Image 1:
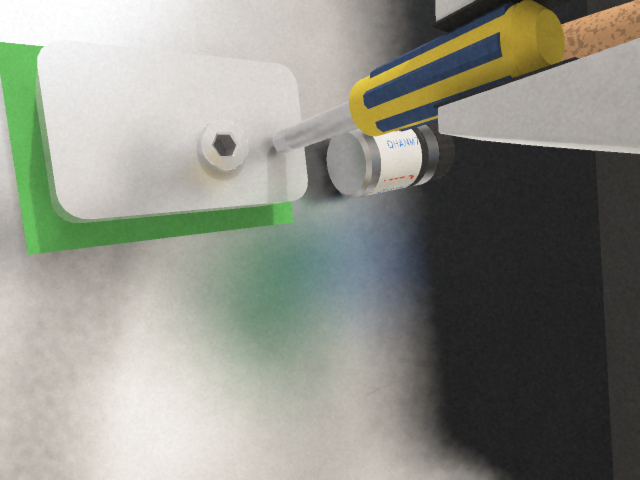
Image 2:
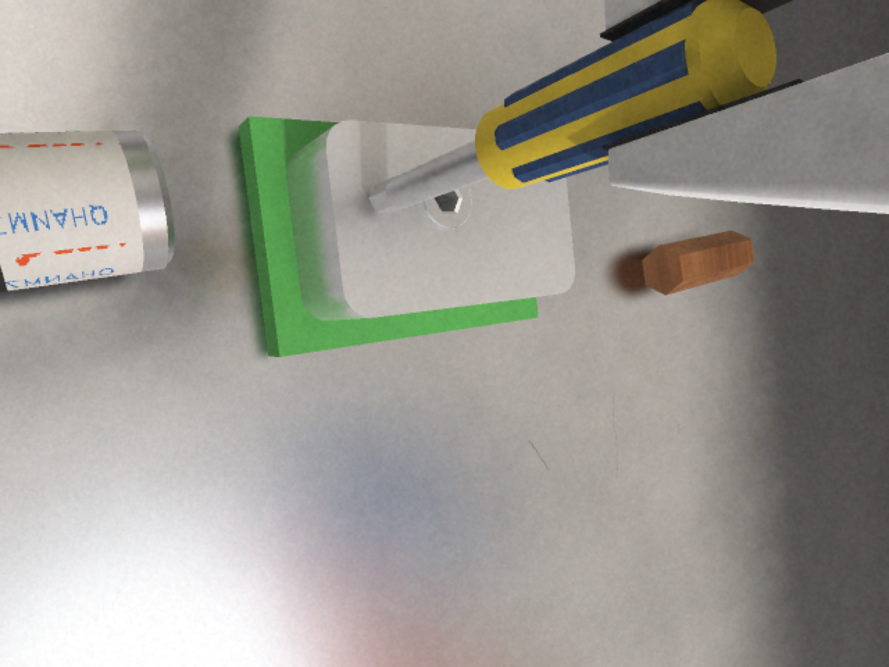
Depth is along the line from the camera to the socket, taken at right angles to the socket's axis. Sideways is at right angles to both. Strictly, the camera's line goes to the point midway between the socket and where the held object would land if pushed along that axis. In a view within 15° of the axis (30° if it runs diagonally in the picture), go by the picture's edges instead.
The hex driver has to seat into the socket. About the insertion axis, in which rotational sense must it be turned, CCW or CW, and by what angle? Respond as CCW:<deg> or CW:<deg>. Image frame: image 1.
CCW:6

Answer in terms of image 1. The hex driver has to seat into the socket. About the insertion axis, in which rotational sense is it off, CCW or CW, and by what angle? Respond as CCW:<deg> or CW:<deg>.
CW:6

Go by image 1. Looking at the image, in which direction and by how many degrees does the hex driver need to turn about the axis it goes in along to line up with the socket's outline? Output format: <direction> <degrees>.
counterclockwise 6

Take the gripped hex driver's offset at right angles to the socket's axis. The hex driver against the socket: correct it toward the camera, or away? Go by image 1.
toward the camera

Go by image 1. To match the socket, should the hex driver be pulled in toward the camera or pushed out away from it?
Pulled in

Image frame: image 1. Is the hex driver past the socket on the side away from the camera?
Yes
